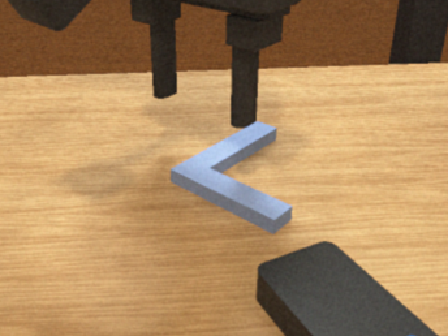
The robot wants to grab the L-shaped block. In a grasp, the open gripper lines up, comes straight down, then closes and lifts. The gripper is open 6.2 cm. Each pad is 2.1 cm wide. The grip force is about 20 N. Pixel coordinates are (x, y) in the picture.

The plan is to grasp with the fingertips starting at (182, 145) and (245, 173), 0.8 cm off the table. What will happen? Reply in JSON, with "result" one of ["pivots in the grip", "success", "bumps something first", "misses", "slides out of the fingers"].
{"result": "success"}
